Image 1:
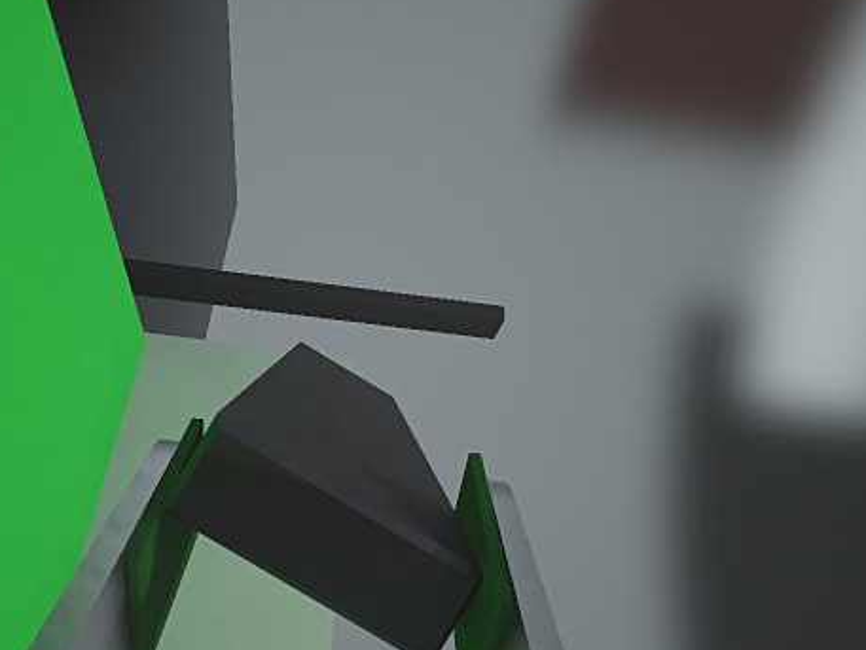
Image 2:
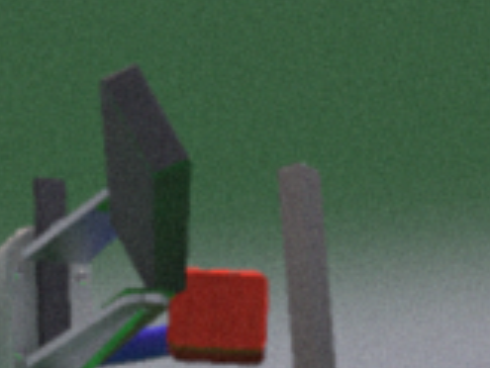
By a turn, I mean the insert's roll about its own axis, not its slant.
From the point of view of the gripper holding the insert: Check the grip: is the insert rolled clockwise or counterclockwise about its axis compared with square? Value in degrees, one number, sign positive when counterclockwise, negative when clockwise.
-24

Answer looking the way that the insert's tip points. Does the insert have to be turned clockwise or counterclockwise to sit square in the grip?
counterclockwise
